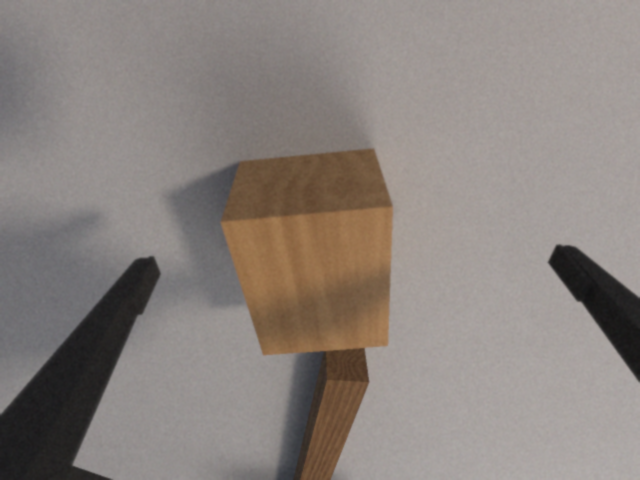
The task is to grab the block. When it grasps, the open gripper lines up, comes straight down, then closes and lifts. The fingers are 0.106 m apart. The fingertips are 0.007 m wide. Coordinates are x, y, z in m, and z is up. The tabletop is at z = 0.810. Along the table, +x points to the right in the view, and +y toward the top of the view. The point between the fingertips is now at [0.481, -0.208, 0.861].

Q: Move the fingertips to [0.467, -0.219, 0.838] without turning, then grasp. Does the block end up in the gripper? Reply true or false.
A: true
